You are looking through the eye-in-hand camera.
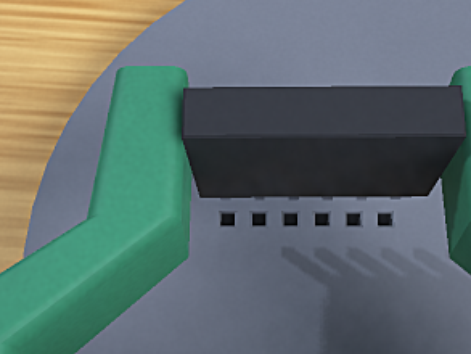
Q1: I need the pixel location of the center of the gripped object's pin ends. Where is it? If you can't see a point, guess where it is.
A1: (310, 195)
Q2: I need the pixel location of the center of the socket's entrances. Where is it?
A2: (306, 218)
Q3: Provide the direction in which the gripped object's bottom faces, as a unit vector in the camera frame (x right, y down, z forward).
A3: [0.02, 0.34, 0.94]
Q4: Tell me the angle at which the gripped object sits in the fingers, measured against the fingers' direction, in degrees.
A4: 82 degrees
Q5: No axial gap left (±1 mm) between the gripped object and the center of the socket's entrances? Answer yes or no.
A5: No
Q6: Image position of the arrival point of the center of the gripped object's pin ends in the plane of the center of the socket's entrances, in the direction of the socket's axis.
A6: (306, 220)
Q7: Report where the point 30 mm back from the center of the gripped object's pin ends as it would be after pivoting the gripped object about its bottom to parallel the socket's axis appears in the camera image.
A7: (323, 99)
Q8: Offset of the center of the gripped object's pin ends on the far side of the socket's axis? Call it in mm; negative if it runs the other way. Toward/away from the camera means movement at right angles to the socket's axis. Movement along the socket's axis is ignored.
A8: -0.3
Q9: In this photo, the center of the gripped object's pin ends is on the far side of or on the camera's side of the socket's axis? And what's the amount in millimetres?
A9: Camera's side, 0.3 mm
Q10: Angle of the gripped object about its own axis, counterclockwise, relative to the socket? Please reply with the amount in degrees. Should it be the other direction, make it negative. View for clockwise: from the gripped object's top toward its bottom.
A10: 0
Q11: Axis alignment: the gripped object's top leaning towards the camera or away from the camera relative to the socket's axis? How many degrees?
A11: Towards, 8 degrees
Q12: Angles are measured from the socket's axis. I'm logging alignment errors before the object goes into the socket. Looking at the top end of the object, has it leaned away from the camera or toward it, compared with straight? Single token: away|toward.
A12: toward
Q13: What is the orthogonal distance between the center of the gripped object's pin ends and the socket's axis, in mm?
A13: 0.3 mm
